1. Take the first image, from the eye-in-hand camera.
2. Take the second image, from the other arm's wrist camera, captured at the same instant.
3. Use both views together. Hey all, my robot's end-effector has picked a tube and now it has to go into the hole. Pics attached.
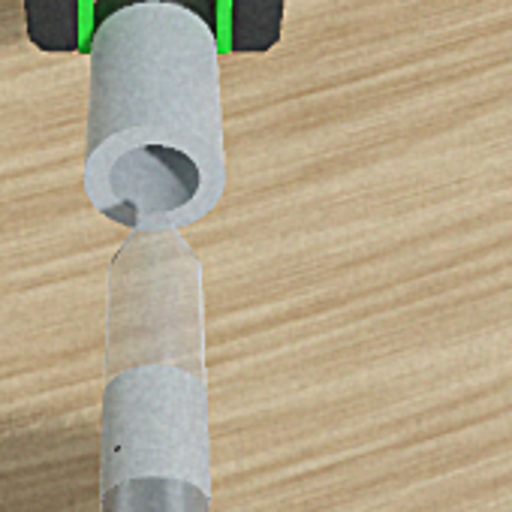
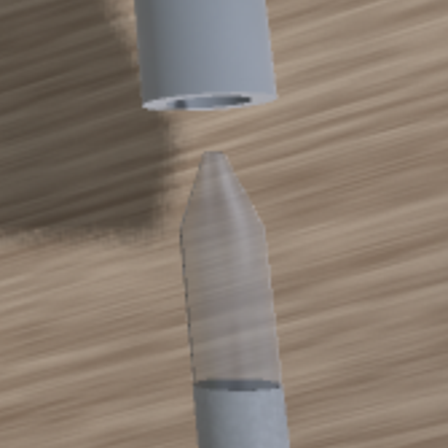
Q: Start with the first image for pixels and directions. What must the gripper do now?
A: It's lined up and straight, so guide it straight in.
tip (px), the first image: [154, 216]
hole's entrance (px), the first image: [154, 179]
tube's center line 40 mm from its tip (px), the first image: [155, 505]
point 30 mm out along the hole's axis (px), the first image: [154, 374]
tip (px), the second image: [213, 153]
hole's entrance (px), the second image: [208, 102]
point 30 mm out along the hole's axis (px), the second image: [234, 355]
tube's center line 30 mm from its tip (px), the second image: [240, 413]
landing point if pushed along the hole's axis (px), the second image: [208, 102]
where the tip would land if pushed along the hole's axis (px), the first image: [154, 179]
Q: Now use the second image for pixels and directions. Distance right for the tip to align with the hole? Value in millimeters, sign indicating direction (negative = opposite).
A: 0
